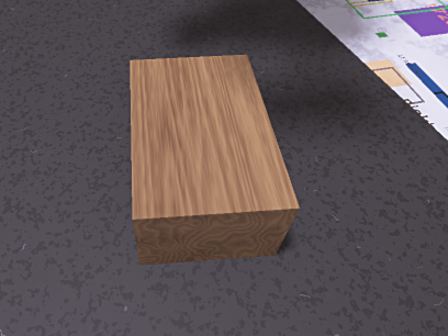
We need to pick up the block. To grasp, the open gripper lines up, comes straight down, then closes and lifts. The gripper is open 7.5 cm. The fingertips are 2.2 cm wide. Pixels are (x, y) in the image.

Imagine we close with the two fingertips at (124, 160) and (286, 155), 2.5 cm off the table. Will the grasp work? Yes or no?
Yes
